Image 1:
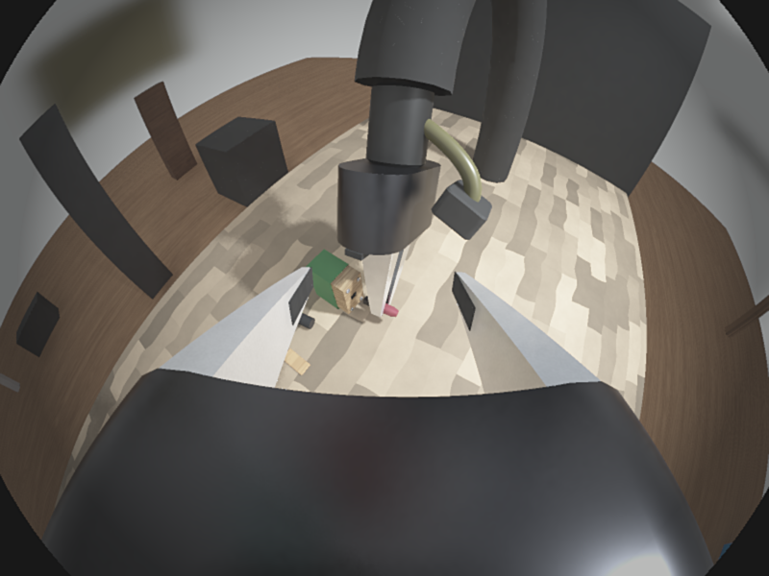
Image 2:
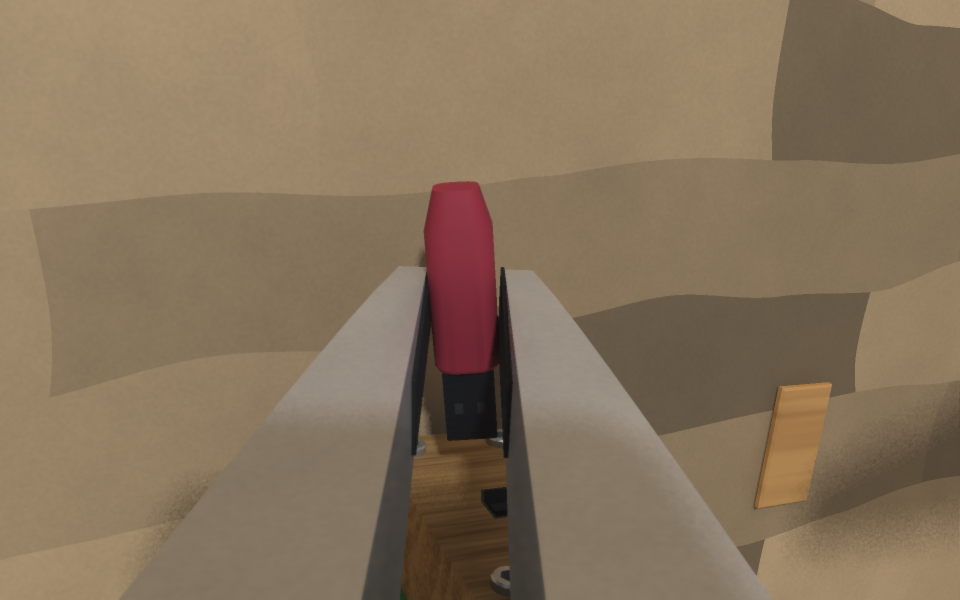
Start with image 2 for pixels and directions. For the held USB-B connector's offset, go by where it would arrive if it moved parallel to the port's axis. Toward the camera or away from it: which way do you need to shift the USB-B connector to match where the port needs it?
Toward
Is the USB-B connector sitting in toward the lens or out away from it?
out
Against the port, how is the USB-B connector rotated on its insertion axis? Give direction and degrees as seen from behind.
Clockwise 22°
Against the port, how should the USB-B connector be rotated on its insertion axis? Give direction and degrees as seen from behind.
Anticlockwise 22°
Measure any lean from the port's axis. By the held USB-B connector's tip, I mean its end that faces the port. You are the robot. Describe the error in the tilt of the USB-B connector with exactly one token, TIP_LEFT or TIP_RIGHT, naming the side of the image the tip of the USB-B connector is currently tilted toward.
TIP_RIGHT
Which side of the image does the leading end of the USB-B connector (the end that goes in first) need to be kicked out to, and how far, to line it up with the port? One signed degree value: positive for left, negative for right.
9°
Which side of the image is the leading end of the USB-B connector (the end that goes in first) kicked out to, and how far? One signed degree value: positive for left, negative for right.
-9°
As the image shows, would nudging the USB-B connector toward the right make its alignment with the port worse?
No
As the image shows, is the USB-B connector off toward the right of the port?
No
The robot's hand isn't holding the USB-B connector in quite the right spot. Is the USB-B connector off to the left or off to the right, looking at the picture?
It's off to the left.
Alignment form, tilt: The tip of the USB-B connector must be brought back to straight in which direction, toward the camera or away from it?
The tip must be brought back 5° toward the camera.
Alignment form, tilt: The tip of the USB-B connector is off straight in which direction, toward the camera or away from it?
The tip is off straight by 5° away from the camera.
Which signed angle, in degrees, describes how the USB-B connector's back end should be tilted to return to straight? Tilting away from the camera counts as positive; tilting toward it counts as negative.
+5°
